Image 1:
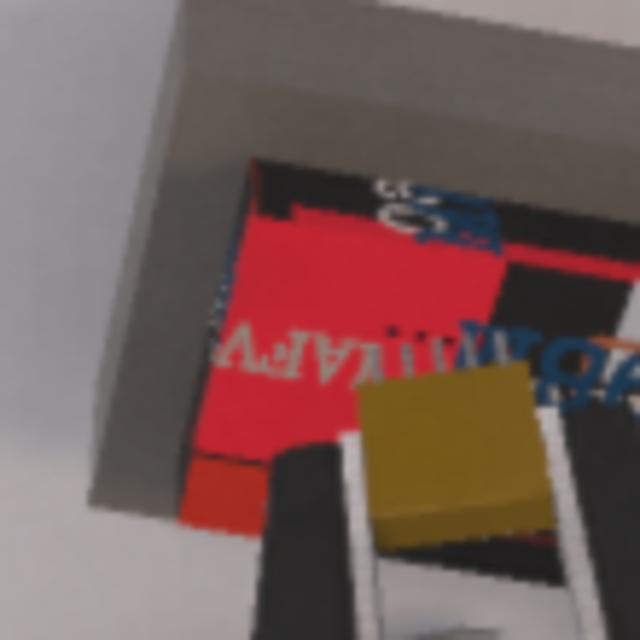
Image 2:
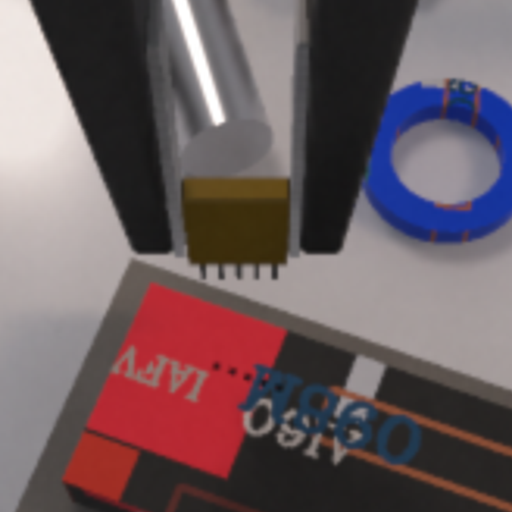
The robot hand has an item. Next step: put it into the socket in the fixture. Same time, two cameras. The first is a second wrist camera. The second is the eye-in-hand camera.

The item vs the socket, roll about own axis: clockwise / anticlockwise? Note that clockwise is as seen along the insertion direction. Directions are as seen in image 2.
Anticlockwise
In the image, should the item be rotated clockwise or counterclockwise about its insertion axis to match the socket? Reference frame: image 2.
clockwise
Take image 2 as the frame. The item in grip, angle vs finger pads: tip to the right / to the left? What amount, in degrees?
0°
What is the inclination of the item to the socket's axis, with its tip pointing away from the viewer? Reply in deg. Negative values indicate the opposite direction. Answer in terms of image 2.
0
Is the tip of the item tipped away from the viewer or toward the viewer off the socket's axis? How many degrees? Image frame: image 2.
0°
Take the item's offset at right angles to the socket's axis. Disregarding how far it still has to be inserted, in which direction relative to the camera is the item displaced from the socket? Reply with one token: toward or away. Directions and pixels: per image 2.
away
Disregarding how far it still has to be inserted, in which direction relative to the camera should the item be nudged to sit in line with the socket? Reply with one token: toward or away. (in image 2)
toward
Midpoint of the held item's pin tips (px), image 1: (436, 342)
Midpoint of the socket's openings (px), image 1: (448, 342)
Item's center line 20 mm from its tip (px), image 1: (458, 490)
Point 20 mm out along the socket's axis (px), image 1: (469, 477)
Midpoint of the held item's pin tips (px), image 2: (239, 277)
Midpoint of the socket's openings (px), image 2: (247, 377)
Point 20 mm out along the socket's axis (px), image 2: (245, 319)
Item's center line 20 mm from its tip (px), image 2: (236, 204)
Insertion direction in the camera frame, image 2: [0.00, 0.30, 0.95]
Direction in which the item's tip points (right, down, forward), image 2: [0.00, 0.30, 0.95]
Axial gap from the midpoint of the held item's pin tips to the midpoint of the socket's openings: 14 mm
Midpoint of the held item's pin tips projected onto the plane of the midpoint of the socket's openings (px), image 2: (241, 319)
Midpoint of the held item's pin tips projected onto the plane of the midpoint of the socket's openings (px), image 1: (423, 254)
